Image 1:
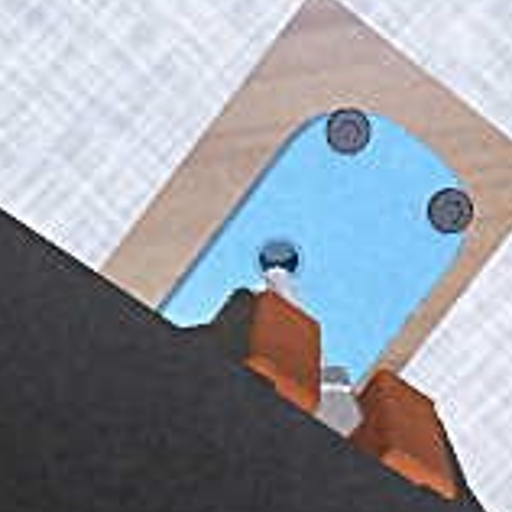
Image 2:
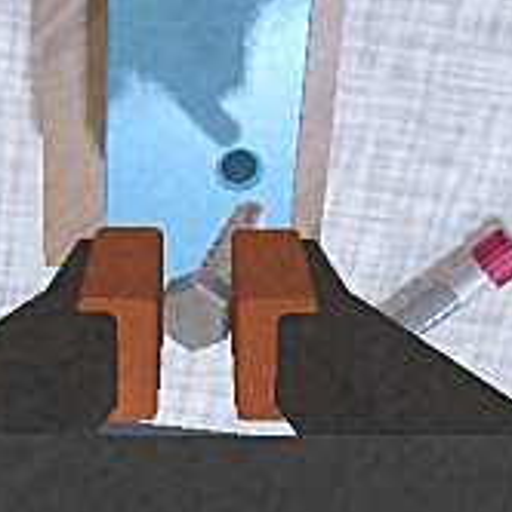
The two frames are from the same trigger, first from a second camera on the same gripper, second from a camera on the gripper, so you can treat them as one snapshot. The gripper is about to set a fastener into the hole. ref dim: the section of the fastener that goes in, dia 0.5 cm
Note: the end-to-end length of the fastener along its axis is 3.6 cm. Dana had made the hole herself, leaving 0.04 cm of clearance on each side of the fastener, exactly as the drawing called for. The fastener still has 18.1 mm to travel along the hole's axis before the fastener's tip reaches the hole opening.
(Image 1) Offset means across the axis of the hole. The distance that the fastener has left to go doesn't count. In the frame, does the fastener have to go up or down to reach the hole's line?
It has to go up in the frame.
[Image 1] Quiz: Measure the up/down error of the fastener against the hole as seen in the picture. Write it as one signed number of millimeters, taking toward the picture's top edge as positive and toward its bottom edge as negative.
-0.8 mm
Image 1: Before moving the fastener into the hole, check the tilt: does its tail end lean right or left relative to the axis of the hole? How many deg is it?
right, 8 deg
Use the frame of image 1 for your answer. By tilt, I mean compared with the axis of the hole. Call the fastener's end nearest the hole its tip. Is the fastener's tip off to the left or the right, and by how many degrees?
The left, 8°
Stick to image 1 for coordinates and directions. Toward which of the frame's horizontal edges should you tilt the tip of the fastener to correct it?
Toward the bottom edge
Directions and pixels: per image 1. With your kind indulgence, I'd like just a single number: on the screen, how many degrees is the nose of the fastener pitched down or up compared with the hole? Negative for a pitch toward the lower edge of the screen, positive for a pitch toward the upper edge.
+16°
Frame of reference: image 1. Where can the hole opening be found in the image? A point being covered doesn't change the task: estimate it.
[278, 260]
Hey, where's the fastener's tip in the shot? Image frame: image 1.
[275, 283]
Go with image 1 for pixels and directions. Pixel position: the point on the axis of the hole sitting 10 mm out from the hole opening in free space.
[279, 269]
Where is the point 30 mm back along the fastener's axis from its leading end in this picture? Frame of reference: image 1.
[316, 391]
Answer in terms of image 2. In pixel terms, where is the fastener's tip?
[250, 216]
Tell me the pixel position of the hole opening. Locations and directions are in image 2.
[239, 169]
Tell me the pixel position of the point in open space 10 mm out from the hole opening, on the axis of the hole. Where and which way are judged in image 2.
[245, 197]
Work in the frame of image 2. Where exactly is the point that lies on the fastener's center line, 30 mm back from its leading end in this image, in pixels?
[204, 298]
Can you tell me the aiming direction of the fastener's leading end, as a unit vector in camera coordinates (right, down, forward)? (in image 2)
[0.22, -0.27, 0.94]
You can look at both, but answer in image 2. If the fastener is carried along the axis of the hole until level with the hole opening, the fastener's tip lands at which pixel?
[239, 164]
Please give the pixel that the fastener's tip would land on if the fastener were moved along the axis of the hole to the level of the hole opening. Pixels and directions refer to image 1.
[275, 265]
